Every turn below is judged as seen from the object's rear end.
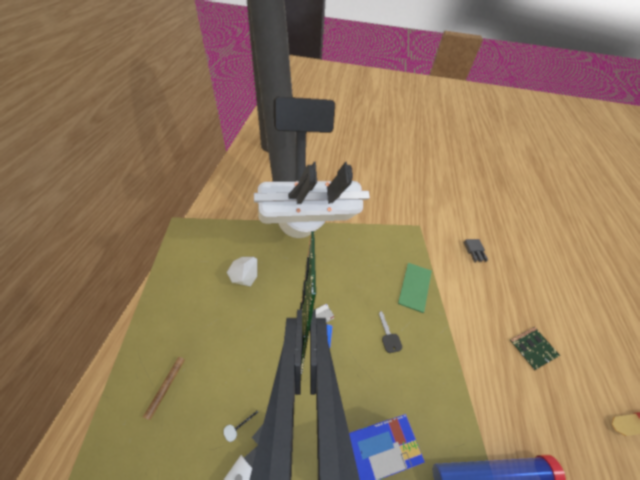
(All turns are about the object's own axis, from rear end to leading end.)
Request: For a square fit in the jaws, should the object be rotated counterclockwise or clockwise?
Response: counterclockwise
